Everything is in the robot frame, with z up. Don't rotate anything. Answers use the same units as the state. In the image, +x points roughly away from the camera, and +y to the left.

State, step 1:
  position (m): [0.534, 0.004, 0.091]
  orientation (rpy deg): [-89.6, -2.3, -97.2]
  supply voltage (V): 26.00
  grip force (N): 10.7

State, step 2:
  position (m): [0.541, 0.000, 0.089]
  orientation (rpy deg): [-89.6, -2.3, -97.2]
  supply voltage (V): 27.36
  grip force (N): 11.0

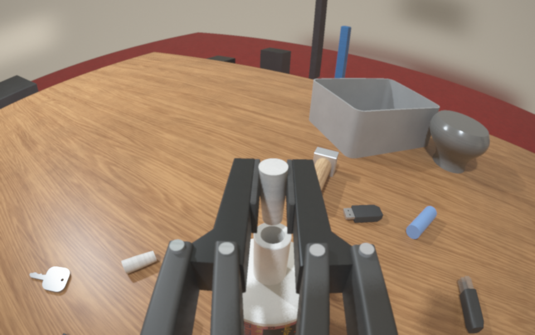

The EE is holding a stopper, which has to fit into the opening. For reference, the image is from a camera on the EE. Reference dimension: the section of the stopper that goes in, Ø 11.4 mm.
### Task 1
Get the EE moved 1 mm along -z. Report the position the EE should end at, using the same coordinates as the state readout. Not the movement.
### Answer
[0.541, 0.000, 0.088]

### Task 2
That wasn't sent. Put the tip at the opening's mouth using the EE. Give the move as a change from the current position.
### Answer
[-0.004, 0.000, -0.007]

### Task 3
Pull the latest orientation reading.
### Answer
[-89.6, -2.3, -97.2]
